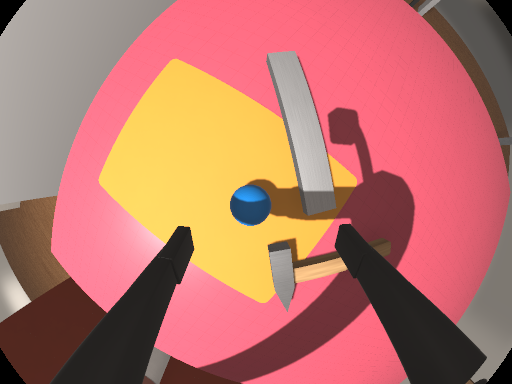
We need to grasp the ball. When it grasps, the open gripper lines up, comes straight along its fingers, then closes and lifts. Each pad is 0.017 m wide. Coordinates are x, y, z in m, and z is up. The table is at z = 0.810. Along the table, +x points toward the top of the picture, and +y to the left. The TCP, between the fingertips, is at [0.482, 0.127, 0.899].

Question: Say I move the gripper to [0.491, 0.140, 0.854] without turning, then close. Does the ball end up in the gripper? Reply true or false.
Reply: false

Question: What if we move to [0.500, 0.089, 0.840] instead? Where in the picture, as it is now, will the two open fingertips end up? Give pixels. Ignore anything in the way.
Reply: [248, 201] and [345, 200]

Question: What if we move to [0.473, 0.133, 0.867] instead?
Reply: [197, 235] and [314, 234]

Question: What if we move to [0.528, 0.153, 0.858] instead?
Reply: [177, 173] and [292, 172]

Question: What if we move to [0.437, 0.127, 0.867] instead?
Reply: [207, 272] and [316, 269]

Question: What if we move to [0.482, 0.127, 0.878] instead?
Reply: [200, 229] and [325, 228]

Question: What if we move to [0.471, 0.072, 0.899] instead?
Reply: [270, 254] and [388, 242]

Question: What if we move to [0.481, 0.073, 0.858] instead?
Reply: [265, 225] and [364, 221]

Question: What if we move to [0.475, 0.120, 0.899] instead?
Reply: [203, 248] and [343, 244]
